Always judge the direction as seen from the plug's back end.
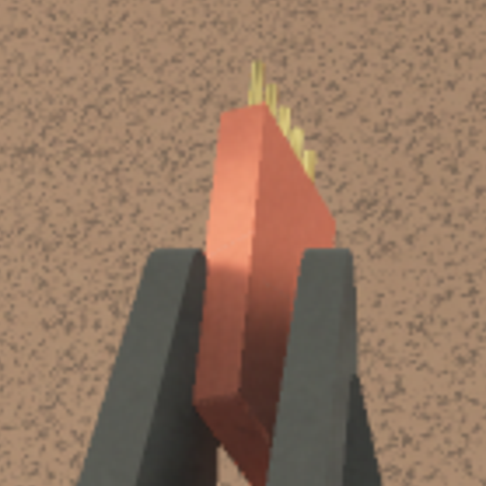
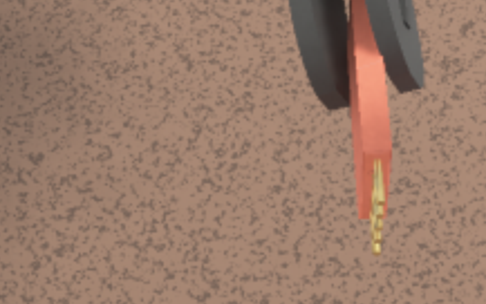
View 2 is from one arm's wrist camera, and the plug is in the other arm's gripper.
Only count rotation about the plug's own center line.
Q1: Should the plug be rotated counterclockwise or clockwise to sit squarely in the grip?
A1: clockwise
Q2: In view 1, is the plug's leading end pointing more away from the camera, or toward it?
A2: away
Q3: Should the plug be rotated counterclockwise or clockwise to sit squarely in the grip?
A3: clockwise
